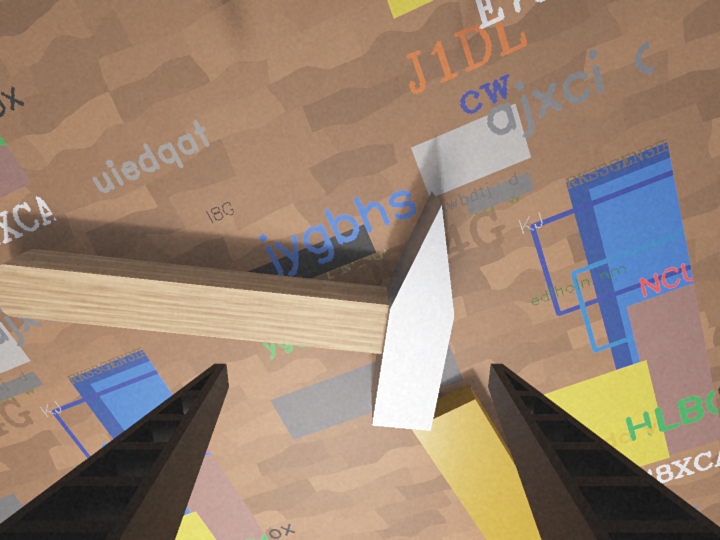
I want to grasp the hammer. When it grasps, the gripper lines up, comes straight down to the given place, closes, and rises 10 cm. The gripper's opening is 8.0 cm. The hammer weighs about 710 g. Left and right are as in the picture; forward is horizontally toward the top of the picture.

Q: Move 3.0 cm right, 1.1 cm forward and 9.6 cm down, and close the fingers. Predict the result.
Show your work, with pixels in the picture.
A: Open fingertips: [337, 243] and [502, 243]
Their height above the table: 1.0 cm
Way in: clear.
The fingers overlap it by 2.0 cm from their tips.
Width at the pads: 1.8 cm
Once gripped, the pads press on it about 15° from head-on.
Weight: about 710 g
Center of mass: [392, 330], 4.7 cm horizontally from the middle of where it's gripped
That's more twist than the pads can resist.
Answer: It swings in the fingers, since they grip too far from its center of mass.
